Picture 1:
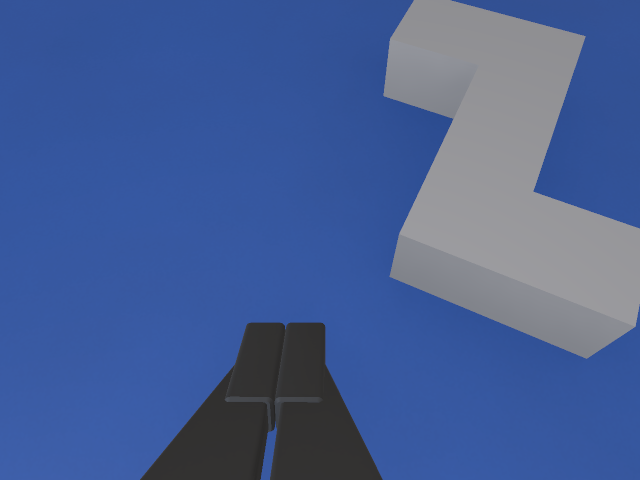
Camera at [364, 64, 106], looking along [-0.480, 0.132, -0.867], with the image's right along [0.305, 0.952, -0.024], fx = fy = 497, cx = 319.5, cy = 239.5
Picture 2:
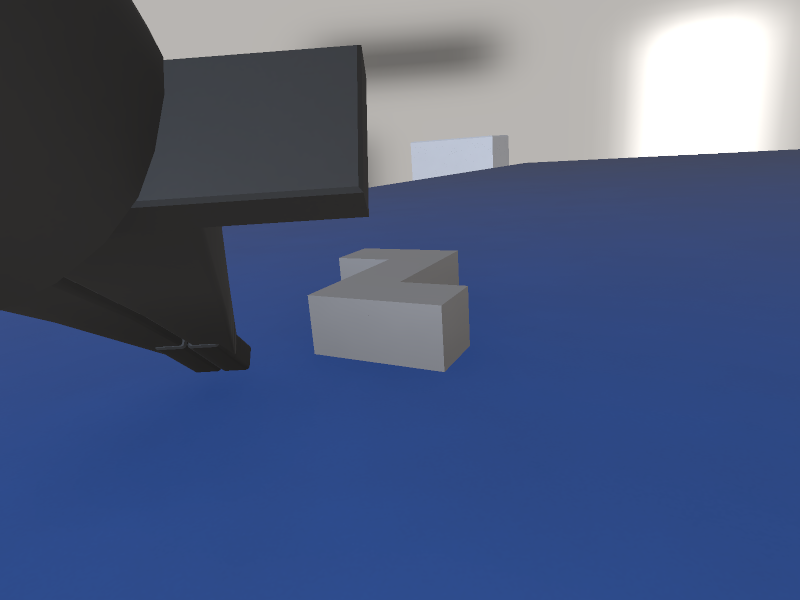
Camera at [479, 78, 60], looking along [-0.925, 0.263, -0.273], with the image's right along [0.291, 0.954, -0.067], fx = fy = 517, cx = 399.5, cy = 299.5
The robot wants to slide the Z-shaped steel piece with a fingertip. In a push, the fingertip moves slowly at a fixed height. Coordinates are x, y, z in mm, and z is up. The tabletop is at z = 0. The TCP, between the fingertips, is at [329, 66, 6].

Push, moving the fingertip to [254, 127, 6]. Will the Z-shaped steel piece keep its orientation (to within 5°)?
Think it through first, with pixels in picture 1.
The push goes from [286, 336] to [415, 41].
In picture 1, it goes mostly up.
The center of mass is at [491, 151]. Projected to the push's height, it's at [488, 160].
The push's line passes left of the center of mass.
Pushing up, left of the center of mass, turns it clockwise.
Answer: No.
